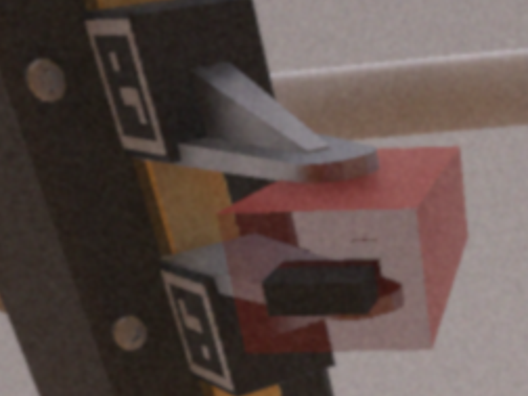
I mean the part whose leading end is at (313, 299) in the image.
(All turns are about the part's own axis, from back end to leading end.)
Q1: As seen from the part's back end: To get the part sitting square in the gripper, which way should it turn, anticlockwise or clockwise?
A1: Clockwise
